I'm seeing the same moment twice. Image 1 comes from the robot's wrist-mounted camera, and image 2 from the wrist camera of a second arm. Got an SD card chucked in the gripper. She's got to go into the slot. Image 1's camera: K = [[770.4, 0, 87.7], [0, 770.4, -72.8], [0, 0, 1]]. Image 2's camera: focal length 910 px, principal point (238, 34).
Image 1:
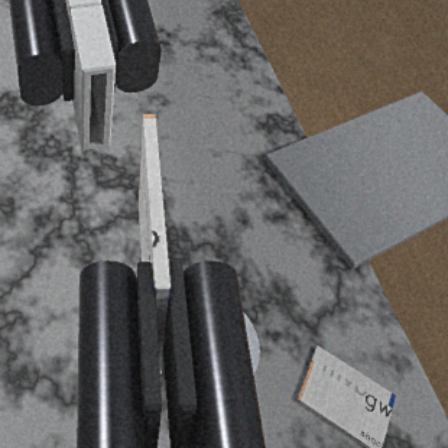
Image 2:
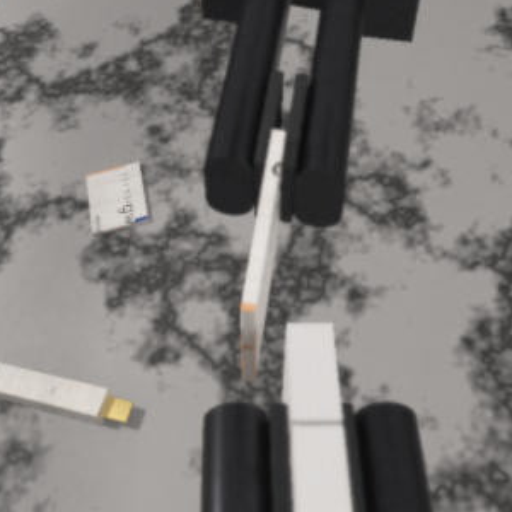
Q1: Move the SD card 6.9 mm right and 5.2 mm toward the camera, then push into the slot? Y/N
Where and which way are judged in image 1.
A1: No. That move goes the wrong way. Tilt the SD card's tail end 7.9 degrees right and 12.4 degrees away from the camera, pivoting on its leading end. Shift the SD card 6.9 mm left and 5.2 mm toward the camera. Then guide it straight in.
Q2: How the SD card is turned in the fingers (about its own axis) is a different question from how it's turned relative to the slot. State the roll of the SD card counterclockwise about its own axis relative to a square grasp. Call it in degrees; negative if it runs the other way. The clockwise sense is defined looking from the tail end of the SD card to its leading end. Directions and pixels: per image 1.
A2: 0.0
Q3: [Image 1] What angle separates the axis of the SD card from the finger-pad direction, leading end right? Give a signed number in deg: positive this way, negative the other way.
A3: 0.0
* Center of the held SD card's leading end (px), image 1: (146, 158)
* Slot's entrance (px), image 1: (97, 111)
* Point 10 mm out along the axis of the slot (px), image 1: (107, 161)
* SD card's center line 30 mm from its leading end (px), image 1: (157, 320)
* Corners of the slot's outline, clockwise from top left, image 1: (91, 75), (107, 72), (103, 144), (89, 146)
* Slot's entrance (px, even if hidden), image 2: (304, 384)
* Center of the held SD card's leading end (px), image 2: (248, 348)
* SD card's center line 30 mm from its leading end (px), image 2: (276, 181)
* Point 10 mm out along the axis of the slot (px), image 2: (300, 323)
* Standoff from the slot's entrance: 8.6 mm
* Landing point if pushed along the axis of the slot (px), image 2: (248, 400)
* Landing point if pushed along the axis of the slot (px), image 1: (136, 117)
